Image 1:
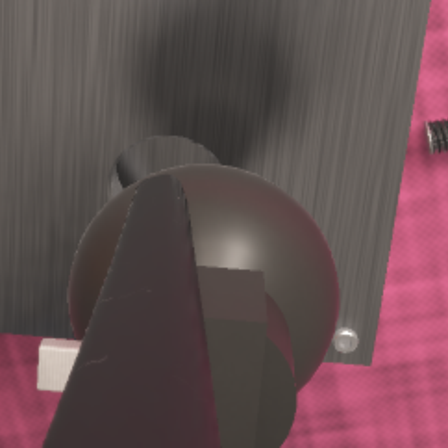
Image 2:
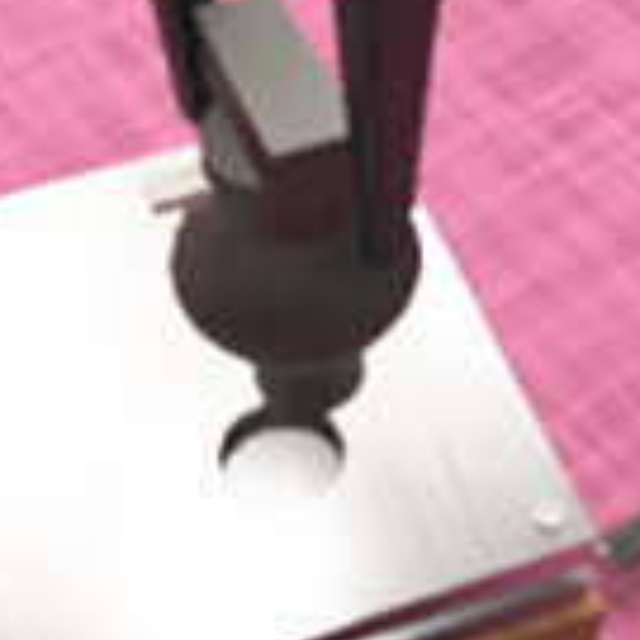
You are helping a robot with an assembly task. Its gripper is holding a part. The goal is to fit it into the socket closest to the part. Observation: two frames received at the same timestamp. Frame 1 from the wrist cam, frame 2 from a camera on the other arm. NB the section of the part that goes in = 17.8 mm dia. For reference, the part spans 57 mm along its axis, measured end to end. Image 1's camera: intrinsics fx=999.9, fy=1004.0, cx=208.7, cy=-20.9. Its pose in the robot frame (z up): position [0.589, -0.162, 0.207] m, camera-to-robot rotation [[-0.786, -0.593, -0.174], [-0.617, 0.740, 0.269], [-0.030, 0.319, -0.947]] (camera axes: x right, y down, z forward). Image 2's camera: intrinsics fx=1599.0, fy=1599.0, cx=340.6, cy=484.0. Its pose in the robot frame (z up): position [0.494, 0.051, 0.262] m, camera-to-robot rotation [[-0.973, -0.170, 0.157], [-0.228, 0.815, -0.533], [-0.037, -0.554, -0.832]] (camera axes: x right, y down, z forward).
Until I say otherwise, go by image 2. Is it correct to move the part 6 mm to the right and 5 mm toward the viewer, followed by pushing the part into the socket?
Not yet. That move goes the wrong way. Swing the part's tail end 6° toward the viewer, pivoting on its tip. Move the part 6 mm to the left and 5 mm toward the viewer. Then push it straight in.
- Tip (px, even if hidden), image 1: (206, 215)
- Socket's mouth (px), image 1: (167, 190)
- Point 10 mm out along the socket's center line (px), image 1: (163, 222)
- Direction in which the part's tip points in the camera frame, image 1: [0.02, -0.22, 0.98]
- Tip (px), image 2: (310, 377)
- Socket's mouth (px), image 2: (280, 451)
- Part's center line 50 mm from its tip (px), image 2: (278, 109)
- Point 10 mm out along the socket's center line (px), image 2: (276, 413)
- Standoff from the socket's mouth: 12 mm
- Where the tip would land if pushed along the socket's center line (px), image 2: (314, 423)
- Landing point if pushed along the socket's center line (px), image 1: (209, 177)
